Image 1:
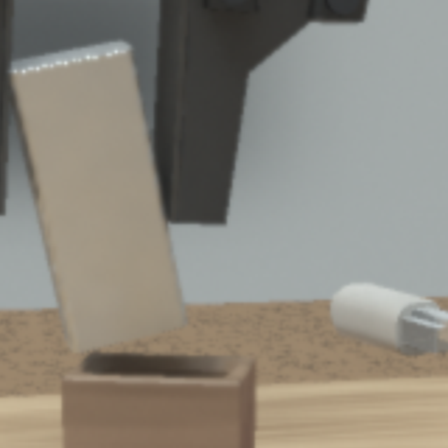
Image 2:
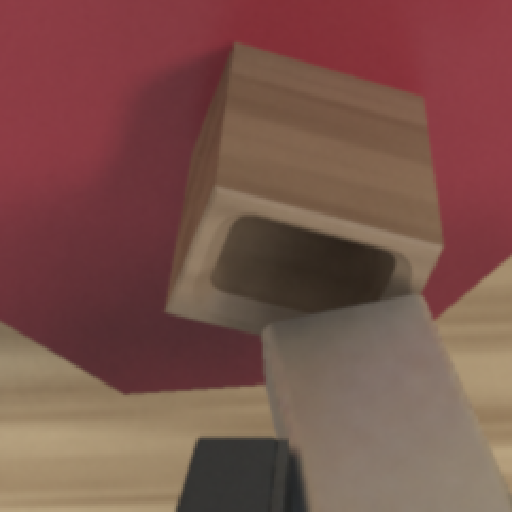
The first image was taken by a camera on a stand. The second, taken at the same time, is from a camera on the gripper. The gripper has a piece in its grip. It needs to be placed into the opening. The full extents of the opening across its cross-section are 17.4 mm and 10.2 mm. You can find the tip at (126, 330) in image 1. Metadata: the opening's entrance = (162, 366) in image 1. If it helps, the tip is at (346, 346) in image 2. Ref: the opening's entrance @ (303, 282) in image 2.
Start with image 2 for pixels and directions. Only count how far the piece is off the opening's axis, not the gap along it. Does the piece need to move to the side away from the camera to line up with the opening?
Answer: No
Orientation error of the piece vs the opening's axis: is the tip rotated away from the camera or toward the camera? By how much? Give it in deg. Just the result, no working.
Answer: 6 deg away
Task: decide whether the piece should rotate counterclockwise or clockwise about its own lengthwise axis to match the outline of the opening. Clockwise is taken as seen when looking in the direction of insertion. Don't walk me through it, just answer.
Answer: clockwise
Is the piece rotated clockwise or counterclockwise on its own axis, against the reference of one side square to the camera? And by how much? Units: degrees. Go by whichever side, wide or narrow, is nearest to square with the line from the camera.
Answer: 13 deg clockwise
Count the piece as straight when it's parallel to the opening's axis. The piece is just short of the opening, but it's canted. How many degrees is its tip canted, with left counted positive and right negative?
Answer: +12°
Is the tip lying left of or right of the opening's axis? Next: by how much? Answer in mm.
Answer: 4.2 mm right
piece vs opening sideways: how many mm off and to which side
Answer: 4.2 mm, right
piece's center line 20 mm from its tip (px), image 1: (96, 192)
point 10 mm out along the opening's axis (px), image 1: (161, 294)
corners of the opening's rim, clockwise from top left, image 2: (235, 221), (402, 265), (367, 339), (204, 299)
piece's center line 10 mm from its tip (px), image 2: (371, 421)
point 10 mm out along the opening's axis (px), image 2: (301, 361)
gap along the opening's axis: 4.3 mm
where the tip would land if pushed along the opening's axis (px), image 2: (345, 313)
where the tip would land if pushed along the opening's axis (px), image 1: (126, 361)
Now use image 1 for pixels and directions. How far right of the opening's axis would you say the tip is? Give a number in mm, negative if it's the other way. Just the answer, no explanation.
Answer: -4.8
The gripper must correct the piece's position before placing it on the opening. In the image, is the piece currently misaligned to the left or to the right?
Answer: To the left
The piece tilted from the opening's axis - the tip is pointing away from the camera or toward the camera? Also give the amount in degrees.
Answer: 7 deg away
